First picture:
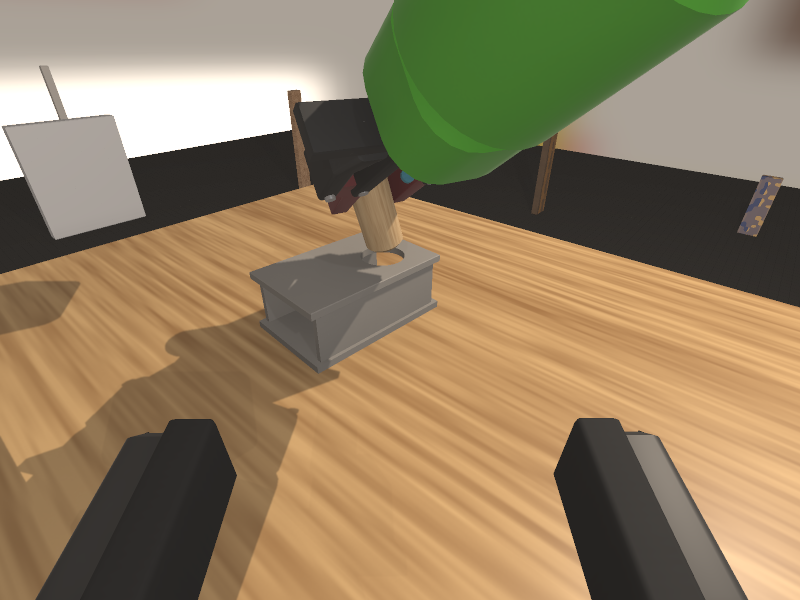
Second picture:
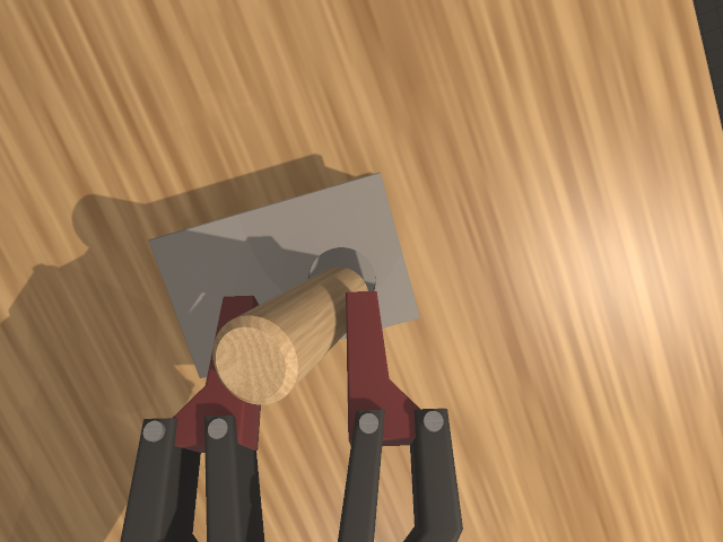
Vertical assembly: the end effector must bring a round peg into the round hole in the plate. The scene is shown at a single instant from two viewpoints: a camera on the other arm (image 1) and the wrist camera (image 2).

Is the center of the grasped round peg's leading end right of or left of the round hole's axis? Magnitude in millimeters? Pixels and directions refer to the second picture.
0.3 mm right
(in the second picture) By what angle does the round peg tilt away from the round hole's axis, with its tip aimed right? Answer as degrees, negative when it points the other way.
15
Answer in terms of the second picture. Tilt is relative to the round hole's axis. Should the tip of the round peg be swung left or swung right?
It should be swung left.
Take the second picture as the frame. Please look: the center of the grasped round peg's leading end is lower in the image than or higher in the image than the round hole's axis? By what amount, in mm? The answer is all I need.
3.2 mm lower
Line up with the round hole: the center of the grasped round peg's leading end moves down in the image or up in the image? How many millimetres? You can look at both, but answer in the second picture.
3.2 mm up
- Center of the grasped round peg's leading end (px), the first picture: (385, 243)
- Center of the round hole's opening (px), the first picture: (382, 255)
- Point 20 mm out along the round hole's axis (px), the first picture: (381, 222)
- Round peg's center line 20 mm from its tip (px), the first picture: (375, 212)
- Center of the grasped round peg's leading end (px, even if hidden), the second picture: (341, 294)
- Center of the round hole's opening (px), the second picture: (341, 280)
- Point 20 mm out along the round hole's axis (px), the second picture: (339, 293)
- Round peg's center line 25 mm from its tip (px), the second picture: (317, 313)
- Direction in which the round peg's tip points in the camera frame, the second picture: [0.26, -0.18, 0.95]
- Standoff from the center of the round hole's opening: 8.5 mm
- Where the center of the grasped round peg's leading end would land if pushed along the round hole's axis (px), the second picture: (342, 289)
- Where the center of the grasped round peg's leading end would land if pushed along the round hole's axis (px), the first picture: (385, 257)
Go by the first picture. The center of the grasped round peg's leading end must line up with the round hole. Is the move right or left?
Left
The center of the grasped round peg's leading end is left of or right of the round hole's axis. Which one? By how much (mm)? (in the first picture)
1.7 mm right
